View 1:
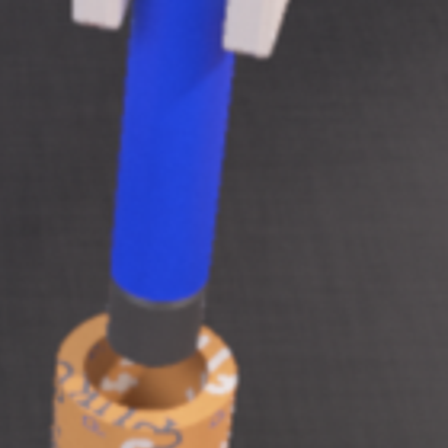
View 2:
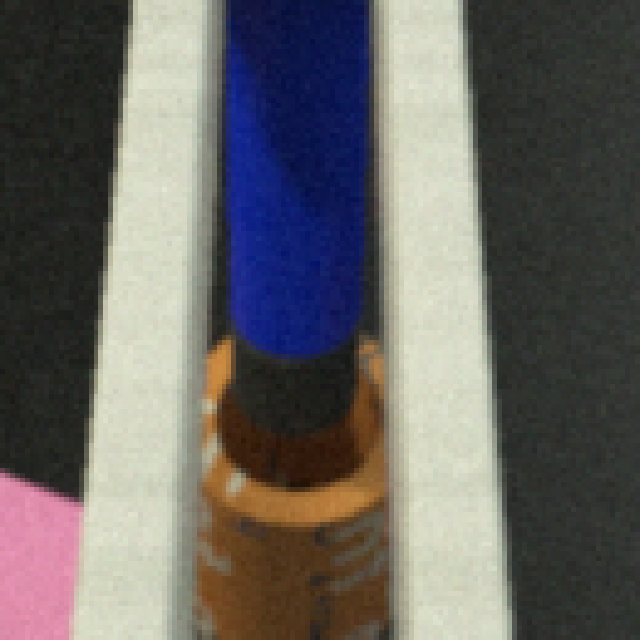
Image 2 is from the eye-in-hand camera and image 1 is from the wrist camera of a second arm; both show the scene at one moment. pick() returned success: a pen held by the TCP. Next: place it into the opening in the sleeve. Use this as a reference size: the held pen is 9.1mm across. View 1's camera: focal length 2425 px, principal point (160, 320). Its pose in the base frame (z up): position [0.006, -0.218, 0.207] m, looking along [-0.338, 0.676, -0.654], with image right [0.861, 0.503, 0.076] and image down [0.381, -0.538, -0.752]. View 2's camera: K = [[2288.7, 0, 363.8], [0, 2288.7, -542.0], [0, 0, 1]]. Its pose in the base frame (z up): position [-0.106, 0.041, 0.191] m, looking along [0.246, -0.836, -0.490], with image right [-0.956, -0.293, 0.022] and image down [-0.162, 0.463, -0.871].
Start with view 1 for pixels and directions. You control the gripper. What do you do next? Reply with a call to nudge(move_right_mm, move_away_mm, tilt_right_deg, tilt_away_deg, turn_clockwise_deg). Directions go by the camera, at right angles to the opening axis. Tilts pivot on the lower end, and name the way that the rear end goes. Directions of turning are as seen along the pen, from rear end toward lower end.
nudge(-0.3, -0.2, 0, 0, 0)
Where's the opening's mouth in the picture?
(146, 368)
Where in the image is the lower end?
(152, 343)
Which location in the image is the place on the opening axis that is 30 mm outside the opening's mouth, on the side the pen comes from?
(171, 117)
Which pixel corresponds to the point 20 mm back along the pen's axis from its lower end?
(168, 178)
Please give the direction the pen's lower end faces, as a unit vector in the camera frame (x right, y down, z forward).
[-0.08, 0.75, 0.65]
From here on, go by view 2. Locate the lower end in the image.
(295, 391)
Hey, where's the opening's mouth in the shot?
(298, 417)
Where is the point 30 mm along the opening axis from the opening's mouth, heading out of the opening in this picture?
(302, 112)
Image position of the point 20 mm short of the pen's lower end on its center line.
(297, 191)
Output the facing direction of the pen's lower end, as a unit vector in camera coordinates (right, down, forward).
[-0.02, 0.87, 0.49]
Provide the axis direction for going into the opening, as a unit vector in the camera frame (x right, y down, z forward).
[-0.02, 0.87, 0.49]
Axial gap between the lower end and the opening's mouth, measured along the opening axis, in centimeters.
0.31 cm
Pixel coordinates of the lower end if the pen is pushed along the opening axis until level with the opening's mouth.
(295, 420)
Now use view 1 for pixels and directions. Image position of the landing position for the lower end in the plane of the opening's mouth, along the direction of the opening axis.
(149, 367)
